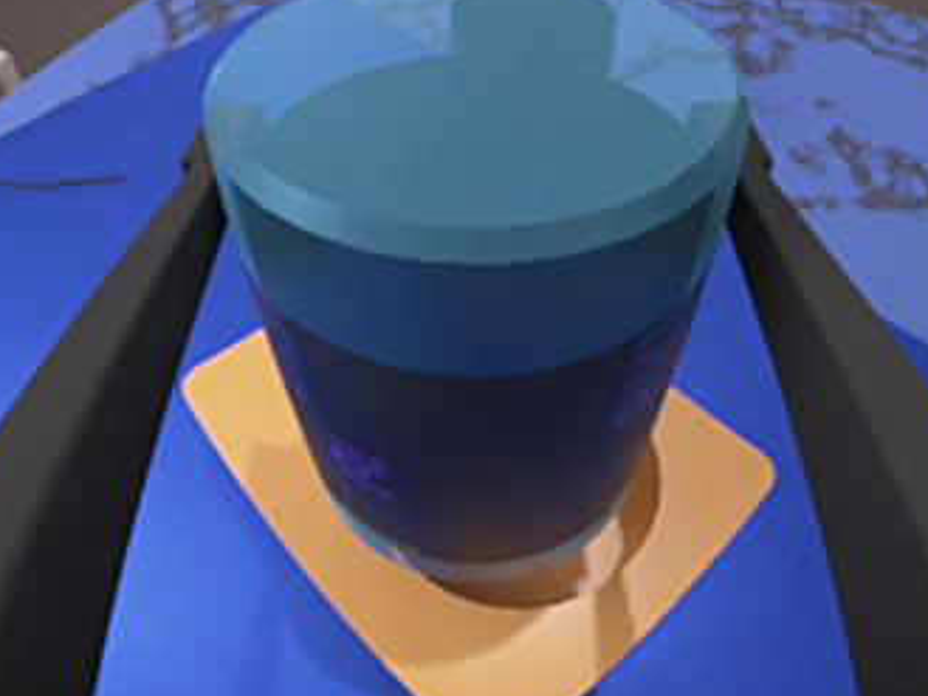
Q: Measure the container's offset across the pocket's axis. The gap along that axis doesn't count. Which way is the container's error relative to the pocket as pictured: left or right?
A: Left
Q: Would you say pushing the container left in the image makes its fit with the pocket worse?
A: Yes
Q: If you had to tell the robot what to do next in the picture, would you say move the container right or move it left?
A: I'd say move it right.
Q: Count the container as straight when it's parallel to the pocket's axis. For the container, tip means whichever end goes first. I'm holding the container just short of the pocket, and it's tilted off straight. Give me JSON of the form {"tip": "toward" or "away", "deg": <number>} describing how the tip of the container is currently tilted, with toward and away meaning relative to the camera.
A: {"tip": "toward", "deg": 8}
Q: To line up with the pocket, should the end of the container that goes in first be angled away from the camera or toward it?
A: away
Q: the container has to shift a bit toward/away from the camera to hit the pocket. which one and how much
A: away, 2.4 mm
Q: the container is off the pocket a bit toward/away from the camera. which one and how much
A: toward, 2.4 mm
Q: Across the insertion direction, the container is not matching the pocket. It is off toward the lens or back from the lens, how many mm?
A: Toward the lens, 2.4 mm.
